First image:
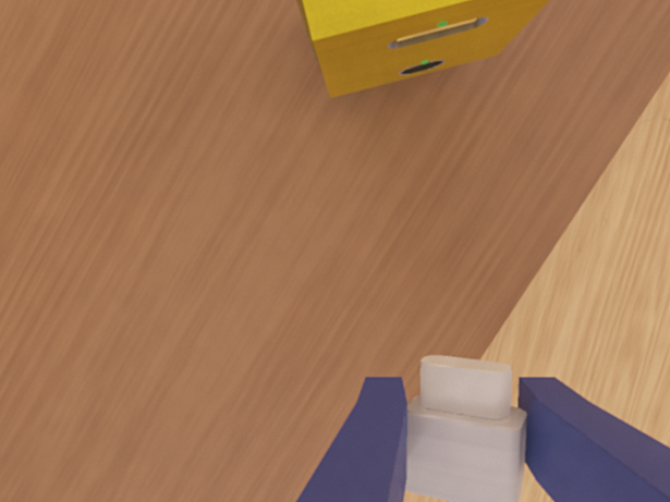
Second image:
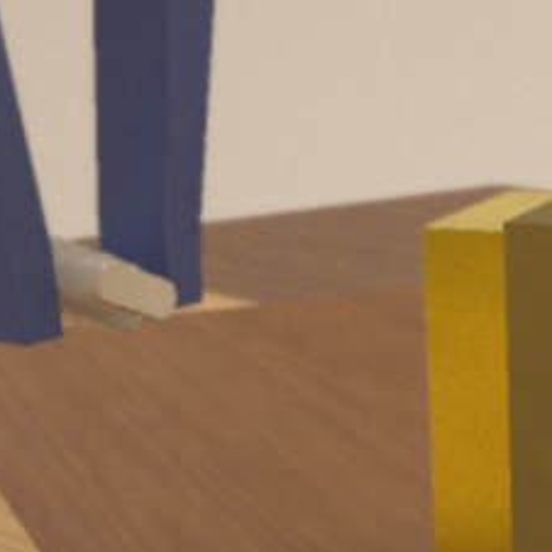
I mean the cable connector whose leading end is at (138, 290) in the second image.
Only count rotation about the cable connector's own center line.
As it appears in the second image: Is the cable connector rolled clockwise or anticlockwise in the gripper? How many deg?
24° clockwise
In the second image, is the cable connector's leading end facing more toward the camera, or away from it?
Toward
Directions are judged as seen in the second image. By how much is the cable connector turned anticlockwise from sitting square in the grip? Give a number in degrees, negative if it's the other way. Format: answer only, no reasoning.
-24
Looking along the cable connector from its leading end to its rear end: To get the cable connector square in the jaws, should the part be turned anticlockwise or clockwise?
Anticlockwise
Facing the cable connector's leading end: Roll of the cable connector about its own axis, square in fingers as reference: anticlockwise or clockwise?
Clockwise
